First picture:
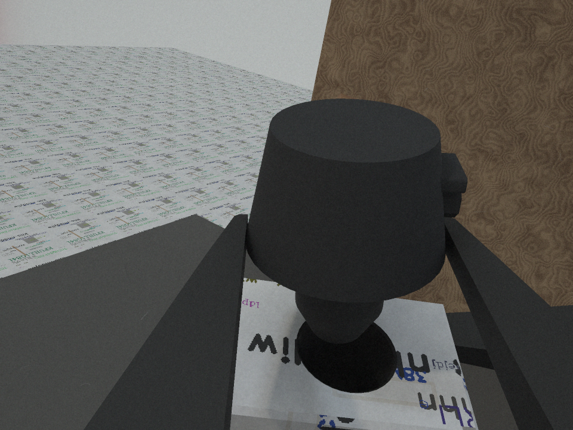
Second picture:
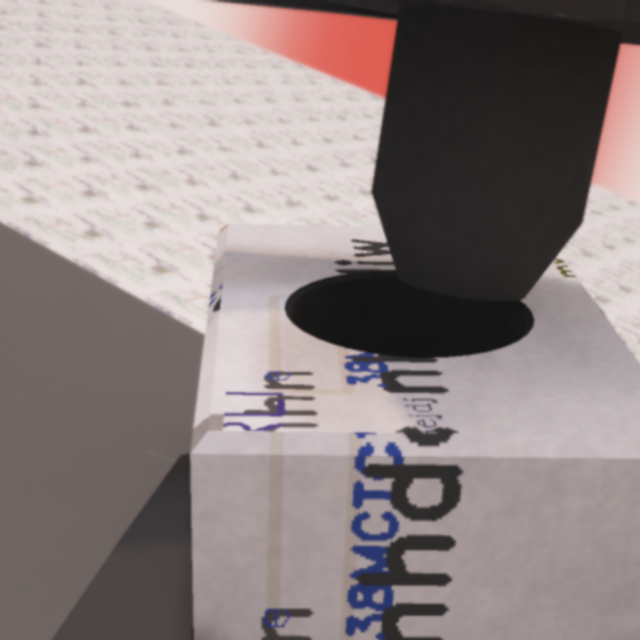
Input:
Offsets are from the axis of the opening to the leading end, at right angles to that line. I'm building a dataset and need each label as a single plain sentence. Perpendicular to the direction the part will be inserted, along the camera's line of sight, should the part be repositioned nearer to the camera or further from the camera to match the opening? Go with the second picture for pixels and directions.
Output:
It should be repositioned nearer to the camera.
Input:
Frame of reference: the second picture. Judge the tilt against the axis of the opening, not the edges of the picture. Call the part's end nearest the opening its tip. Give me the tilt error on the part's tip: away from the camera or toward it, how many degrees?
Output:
Toward the camera, 9°
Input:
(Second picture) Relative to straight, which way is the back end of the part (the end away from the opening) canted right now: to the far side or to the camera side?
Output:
Far side
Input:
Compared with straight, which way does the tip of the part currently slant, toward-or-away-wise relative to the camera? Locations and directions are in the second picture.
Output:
Toward the camera
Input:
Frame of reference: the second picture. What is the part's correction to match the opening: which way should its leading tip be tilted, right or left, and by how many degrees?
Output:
Right, 5 degrees
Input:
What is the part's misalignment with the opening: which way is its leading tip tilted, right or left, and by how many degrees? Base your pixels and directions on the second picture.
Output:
Left, 5 degrees
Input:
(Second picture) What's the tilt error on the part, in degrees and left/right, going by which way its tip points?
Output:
5° left
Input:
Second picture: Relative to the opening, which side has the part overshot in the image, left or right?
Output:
Right
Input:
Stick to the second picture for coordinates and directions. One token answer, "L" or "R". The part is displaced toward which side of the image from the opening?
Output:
R
